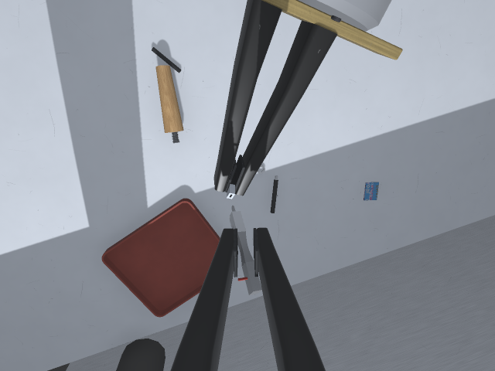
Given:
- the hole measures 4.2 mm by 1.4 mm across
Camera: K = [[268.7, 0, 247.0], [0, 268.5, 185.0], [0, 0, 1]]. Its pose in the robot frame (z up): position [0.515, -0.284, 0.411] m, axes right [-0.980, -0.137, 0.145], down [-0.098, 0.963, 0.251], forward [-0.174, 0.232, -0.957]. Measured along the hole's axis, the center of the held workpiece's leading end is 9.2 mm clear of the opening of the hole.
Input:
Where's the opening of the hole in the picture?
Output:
[230, 196]
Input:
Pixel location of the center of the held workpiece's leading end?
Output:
[232, 205]
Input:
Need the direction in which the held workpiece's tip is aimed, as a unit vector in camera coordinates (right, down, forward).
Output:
[-0.25, -0.80, 0.54]
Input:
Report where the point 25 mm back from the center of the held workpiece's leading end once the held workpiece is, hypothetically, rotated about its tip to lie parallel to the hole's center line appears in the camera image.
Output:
[231, 241]
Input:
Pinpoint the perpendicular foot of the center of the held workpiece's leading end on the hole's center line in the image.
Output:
[230, 207]
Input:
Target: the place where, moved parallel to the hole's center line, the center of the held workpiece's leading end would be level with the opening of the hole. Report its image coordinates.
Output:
[232, 194]
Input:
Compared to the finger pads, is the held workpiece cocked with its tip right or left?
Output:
Left
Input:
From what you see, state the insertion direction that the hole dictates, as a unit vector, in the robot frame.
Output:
[0.00, -0.65, -0.76]
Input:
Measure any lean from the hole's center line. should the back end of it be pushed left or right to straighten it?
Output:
left
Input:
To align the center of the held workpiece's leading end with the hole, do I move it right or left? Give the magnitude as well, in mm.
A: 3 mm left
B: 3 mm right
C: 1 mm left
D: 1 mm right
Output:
C
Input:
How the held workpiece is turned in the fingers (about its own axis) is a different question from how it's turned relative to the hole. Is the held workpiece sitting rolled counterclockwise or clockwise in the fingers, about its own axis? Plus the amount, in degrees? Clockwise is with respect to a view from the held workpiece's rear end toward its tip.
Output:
Unclear from this view: somewhere between 66 degrees clockwise and 12 degrees counterclockwise. I'd look again from closer, or from another side.
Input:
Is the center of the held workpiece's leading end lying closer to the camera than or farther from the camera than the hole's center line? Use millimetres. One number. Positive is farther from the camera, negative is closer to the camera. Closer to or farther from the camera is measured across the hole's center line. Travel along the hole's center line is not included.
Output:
-2
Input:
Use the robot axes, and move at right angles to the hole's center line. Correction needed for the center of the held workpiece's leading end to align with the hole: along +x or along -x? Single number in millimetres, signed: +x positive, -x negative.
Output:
1
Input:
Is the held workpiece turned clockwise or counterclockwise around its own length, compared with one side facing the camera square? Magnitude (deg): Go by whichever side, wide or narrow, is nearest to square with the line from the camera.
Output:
Can't tell exactly from this view: somewhere between 37 degrees clockwise and 40 degrees counterclockwise. A closer look or another angle would help.
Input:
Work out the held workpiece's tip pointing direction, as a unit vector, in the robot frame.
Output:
[0.23, -0.61, -0.76]
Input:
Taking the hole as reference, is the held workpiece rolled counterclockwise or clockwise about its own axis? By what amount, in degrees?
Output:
Hard to tell from this view: probably between 23 degrees clockwise and 55 degrees counterclockwise. I'd look again from closer, or from another side.
